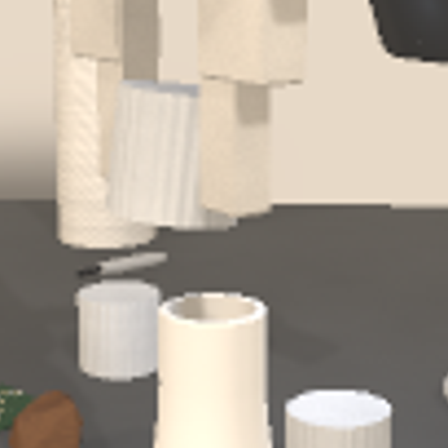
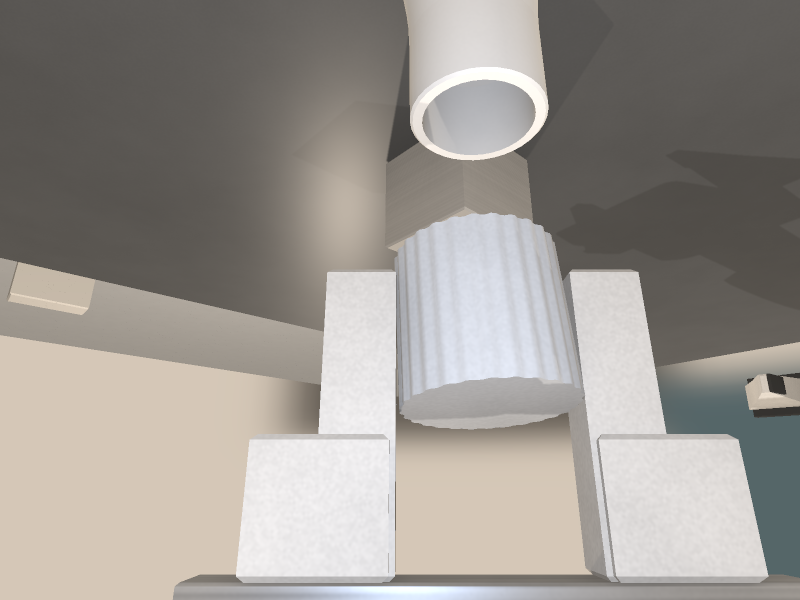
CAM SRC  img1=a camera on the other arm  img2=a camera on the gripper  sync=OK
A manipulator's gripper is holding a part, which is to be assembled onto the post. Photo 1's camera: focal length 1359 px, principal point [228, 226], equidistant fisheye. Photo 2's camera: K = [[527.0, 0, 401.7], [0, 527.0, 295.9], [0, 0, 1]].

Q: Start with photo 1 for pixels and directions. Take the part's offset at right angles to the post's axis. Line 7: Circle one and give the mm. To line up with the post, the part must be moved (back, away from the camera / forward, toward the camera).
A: Back, away from the camera, 6.0 mm
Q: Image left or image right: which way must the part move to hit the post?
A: Image right
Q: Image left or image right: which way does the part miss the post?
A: Image left
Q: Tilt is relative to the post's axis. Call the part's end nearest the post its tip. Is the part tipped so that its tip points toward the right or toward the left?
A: Its tip points toward the left.
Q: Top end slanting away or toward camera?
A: away
